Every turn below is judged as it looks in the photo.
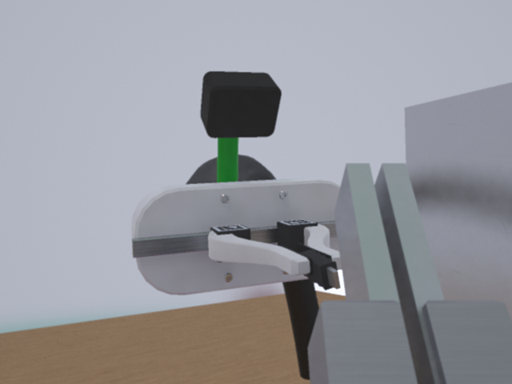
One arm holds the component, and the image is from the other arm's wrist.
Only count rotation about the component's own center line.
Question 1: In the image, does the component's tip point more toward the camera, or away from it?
toward
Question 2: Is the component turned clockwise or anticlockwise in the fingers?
anticlockwise
